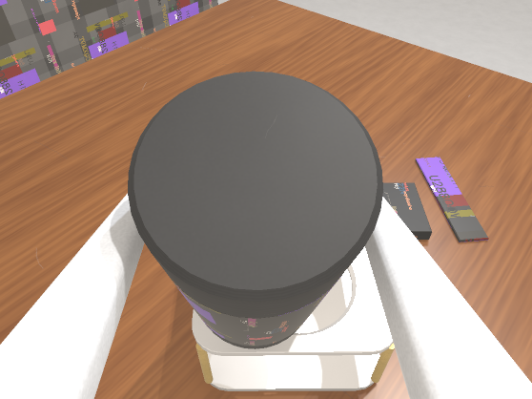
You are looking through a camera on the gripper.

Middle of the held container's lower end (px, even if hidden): (254, 285)
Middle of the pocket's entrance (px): (295, 277)
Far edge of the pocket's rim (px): (294, 233)
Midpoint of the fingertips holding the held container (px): (255, 182)
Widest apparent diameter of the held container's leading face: 113 px
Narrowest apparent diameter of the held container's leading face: 111 px
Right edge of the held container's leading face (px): (309, 288)
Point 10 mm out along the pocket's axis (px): (296, 267)
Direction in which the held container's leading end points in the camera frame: [0.00, 0.44, 0.90]
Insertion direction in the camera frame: [0.02, 0.72, 0.69]
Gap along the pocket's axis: 15.3 mm
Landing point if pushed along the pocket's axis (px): (254, 300)
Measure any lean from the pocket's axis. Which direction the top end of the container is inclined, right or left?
It is inclined to the right.
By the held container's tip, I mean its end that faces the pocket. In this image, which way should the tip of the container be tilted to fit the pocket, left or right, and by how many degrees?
Right, 2 degrees
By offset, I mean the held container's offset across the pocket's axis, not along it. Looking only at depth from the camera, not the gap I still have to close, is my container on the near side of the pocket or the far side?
It's on the near side.
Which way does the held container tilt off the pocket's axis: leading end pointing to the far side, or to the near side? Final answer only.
Far side
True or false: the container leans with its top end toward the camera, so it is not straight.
True
